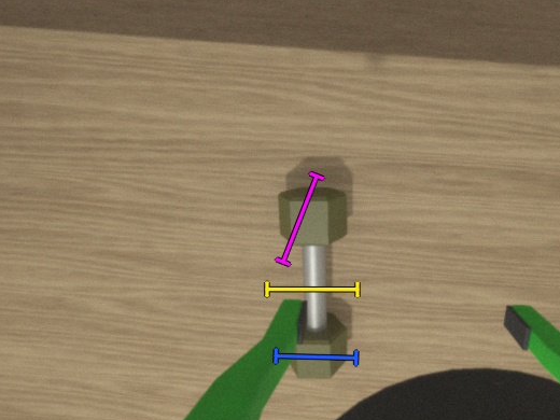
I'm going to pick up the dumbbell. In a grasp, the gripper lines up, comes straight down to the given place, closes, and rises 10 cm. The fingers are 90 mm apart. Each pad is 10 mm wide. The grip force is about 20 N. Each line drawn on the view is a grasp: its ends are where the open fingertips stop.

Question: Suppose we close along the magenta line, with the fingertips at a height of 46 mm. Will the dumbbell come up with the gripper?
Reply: No.
